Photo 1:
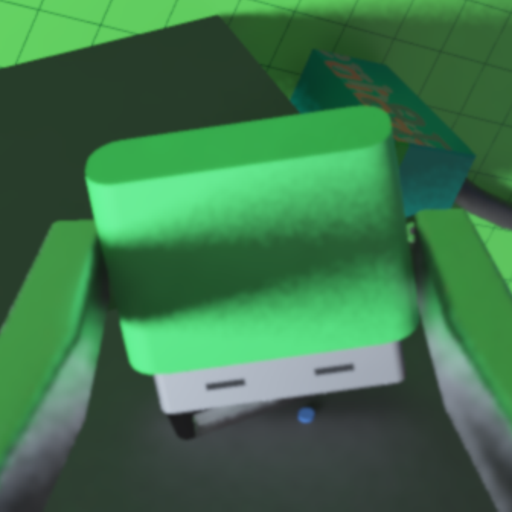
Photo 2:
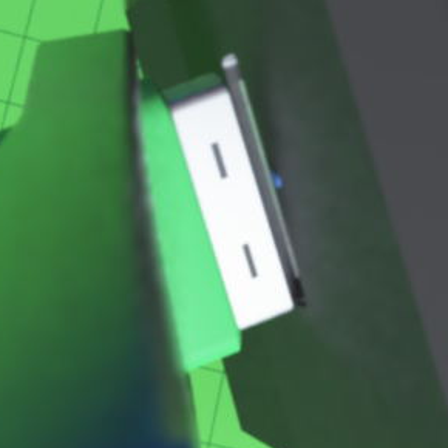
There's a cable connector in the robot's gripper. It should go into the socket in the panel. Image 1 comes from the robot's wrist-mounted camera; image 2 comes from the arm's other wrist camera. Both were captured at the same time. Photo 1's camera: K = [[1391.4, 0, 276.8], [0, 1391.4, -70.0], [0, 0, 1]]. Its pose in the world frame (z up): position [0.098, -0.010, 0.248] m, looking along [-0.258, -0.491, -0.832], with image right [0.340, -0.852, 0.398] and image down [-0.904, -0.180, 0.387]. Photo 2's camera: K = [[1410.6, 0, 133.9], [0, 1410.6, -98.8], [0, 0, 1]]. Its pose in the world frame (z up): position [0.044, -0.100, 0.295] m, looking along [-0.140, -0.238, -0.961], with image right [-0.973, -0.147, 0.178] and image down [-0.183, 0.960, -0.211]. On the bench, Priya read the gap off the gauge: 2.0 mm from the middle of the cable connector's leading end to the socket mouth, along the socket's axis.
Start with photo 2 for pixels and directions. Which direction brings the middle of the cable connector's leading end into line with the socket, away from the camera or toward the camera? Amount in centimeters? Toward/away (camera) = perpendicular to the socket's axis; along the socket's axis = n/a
Away, 0.13 cm
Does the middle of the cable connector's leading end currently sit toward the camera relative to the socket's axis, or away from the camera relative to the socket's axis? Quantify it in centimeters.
Toward, 0.13 cm
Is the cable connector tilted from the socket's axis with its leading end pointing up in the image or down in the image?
Up
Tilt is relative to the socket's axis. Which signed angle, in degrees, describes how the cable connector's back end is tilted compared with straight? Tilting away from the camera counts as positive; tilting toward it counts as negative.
+5.4°
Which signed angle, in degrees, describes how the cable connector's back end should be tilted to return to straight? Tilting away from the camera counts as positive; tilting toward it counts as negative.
-5.4°
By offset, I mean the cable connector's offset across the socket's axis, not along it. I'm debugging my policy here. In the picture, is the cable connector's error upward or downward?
Downward
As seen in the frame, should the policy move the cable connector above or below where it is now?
Above
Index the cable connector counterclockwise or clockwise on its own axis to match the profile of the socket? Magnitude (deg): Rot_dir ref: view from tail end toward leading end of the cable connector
Counterclockwise, 21.9 degrees
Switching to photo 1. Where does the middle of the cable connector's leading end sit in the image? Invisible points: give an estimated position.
(283, 381)
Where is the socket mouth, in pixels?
(286, 383)
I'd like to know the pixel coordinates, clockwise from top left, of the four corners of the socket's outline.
(162, 405), (383, 329), (407, 362), (180, 443)
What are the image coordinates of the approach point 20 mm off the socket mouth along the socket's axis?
(280, 263)
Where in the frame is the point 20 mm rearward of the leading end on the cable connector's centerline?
(259, 256)
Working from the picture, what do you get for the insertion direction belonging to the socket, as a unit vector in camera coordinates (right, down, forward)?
[0.04, 0.90, 0.44]
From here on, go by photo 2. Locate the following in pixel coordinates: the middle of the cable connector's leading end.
(254, 191)
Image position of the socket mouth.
(263, 179)
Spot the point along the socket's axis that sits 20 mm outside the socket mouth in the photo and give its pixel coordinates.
(113, 223)
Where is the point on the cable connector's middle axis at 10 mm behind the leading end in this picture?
(180, 219)
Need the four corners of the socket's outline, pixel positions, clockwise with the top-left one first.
(221, 59), (234, 53), (308, 308), (292, 304)
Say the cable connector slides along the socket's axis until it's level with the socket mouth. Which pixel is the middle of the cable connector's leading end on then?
(268, 186)
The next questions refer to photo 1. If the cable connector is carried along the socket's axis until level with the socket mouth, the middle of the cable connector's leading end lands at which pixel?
(284, 392)
